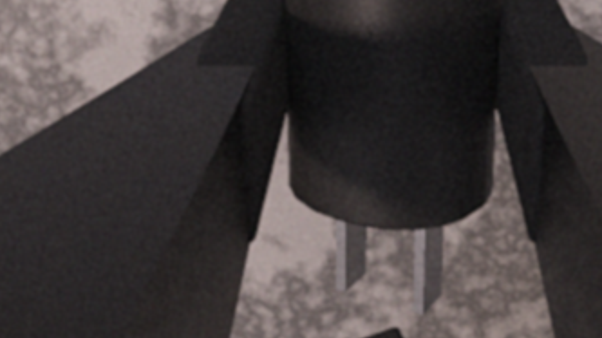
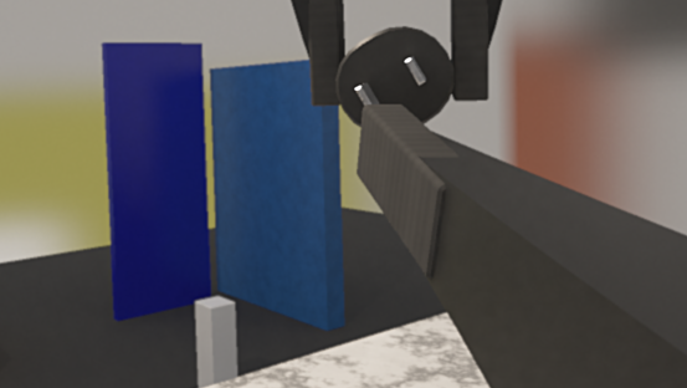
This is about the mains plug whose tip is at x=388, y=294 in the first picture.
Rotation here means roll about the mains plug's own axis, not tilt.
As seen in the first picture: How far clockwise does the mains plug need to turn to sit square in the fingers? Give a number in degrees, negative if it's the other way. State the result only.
-28

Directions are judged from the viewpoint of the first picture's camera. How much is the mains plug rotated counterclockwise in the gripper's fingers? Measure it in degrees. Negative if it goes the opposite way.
-28

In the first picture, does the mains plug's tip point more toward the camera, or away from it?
away

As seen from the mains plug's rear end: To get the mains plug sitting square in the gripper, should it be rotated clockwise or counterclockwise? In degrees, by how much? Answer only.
28° counterclockwise
